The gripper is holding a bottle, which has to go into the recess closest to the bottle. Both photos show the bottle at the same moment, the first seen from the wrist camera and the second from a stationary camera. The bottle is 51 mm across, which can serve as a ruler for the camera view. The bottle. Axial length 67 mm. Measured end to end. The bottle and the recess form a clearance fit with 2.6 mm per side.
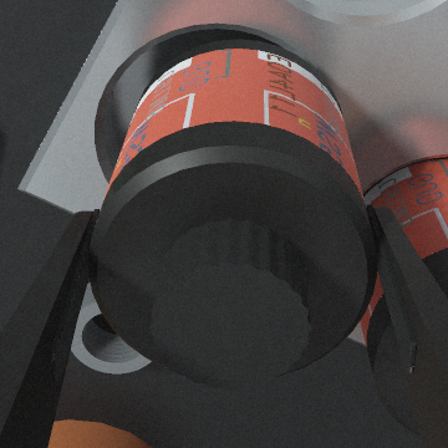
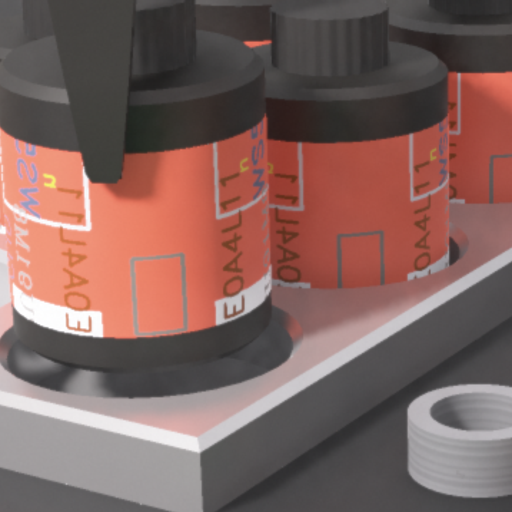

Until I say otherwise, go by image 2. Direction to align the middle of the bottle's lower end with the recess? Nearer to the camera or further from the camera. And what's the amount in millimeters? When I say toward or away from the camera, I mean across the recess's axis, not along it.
Nearer, 5 mm
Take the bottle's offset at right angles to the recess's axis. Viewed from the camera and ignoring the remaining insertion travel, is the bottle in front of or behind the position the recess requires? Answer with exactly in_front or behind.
behind
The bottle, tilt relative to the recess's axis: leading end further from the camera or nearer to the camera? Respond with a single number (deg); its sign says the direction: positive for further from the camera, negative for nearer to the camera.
1.9
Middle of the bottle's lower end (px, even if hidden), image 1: (239, 135)
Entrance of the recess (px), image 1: (218, 140)
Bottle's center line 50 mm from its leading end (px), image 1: (233, 262)
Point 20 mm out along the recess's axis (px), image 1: (216, 182)
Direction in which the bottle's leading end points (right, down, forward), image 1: [-0.01, -0.40, 0.92]
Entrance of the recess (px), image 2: (150, 339)
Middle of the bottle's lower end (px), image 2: (144, 326)
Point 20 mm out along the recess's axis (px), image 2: (145, 243)
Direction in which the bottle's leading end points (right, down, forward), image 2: [0.00, 0.92, 0.39]
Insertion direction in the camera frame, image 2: [0.00, 0.93, 0.36]
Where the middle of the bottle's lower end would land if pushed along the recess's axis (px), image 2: (144, 330)
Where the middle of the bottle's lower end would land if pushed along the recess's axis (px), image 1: (239, 133)
